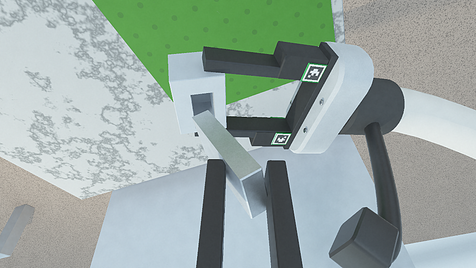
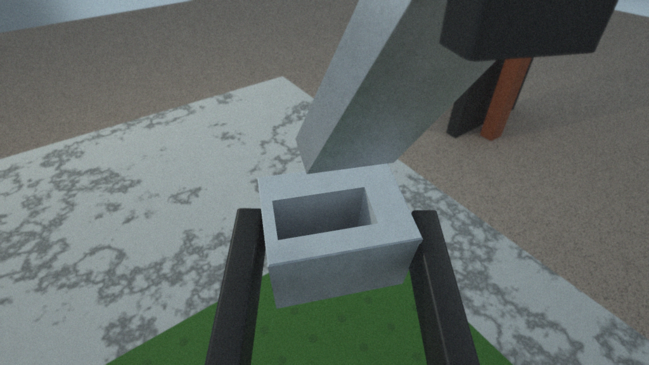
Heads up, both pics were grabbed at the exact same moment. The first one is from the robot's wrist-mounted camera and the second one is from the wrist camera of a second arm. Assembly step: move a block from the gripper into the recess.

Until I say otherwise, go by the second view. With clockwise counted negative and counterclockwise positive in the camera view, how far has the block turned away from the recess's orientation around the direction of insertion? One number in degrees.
+9°
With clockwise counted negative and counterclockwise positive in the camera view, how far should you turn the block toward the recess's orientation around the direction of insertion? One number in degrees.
-9°
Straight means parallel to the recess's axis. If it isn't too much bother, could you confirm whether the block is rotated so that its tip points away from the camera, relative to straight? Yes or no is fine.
Yes
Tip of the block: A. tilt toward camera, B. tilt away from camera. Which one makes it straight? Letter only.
A
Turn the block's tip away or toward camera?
toward
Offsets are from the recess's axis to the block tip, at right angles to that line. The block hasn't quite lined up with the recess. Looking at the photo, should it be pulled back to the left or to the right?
It should be pulled back to the left.
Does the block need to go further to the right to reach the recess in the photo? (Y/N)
N
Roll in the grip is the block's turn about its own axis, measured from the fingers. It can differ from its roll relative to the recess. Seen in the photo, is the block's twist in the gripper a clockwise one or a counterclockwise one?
It's a counterclockwise twist.
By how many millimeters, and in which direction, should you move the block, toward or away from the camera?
3.3 mm toward the camera
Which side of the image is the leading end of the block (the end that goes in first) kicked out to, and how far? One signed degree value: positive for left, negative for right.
18°
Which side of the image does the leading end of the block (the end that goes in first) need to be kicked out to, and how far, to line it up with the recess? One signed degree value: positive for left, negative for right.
-18°
